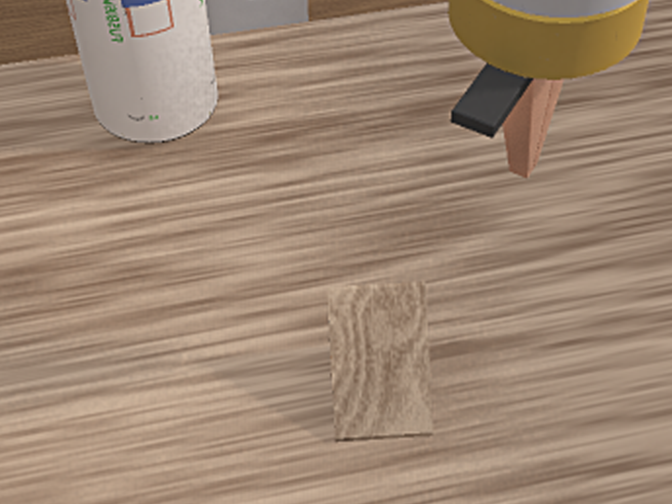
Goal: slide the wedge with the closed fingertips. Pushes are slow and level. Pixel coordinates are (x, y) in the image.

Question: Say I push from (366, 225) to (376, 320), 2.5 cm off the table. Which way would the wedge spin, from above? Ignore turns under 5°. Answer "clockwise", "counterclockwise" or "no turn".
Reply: no turn
